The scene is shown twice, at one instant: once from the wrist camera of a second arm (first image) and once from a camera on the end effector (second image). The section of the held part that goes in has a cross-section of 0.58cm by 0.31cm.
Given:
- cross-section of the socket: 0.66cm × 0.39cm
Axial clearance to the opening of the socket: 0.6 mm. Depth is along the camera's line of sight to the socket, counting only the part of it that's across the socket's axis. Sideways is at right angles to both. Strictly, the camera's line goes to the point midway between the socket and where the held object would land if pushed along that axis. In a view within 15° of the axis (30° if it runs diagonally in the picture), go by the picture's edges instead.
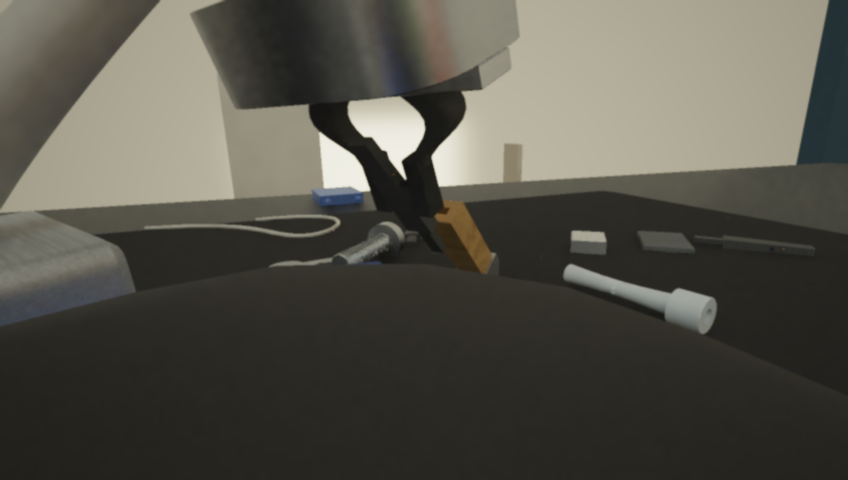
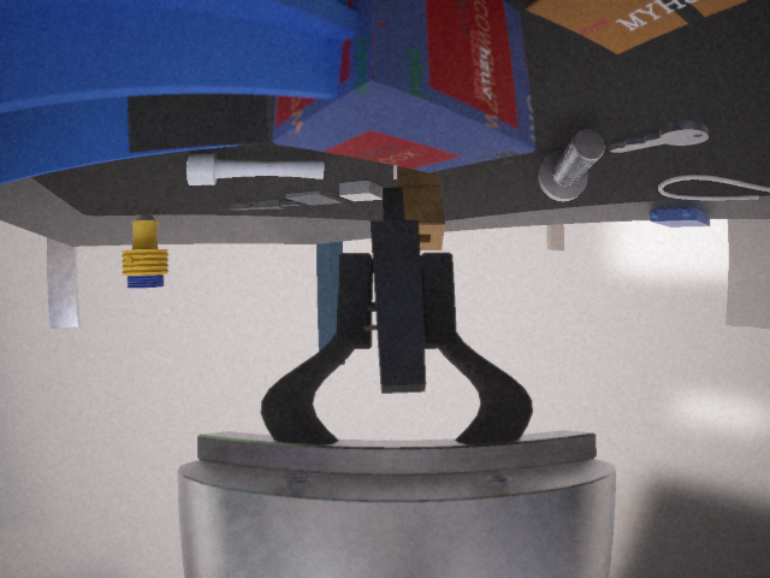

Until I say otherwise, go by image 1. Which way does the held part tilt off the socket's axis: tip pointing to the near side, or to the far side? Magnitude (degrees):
Near side, 2 degrees
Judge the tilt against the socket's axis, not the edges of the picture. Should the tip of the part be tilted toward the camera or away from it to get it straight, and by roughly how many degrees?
Away from the camera, 2°
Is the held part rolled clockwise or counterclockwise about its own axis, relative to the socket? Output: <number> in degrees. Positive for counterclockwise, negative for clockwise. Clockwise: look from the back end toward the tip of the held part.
0
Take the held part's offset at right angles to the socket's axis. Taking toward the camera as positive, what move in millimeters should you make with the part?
-20 mm
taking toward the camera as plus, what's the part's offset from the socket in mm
+20 mm
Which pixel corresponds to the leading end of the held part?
(439, 249)
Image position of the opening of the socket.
(442, 210)
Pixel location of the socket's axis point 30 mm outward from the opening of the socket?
(413, 163)
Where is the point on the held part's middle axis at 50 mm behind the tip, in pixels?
(376, 164)
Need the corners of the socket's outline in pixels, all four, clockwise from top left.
(438, 206), (450, 207), (446, 214), (434, 213)
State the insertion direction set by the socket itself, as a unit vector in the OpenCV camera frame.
[0.41, 0.58, 0.71]
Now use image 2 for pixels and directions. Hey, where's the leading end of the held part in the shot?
(392, 191)
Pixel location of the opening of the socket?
(420, 238)
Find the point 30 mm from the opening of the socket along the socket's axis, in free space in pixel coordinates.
(425, 314)
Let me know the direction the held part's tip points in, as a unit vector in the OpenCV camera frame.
[-0.03, -0.79, 0.62]
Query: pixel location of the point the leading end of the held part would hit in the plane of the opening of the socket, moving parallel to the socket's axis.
(392, 190)
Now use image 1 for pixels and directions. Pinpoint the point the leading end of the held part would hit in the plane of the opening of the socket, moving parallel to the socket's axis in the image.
(440, 250)
